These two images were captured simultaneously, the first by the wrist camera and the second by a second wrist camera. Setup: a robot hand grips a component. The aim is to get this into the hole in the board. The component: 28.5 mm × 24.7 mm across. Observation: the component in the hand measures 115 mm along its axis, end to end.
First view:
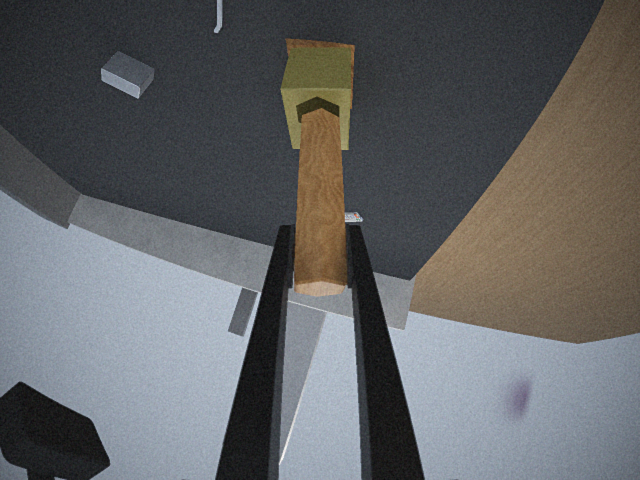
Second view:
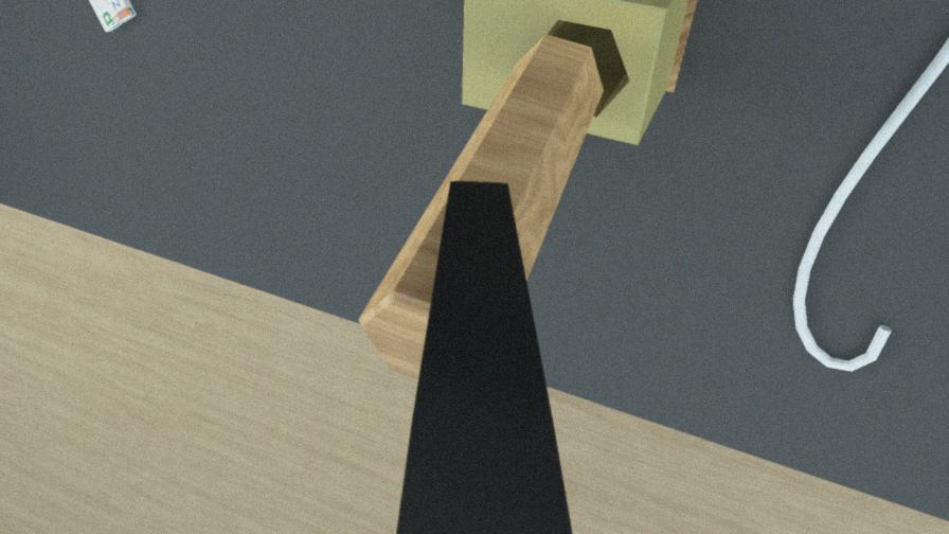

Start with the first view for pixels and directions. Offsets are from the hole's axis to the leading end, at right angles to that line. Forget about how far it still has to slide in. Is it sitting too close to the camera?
No
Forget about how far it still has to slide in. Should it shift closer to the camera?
Yes
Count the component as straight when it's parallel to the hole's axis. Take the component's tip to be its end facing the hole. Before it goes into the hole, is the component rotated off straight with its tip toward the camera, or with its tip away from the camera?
It's rotated with its tip away from the camera.
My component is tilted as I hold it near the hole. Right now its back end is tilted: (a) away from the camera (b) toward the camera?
b
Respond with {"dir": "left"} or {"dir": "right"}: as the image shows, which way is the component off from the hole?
{"dir": "right"}
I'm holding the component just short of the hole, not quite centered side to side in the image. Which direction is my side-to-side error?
Rightward.
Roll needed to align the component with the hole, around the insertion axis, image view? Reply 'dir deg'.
ccw 7.4
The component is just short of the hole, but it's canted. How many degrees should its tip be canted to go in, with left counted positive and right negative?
-3.5°
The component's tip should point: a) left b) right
b
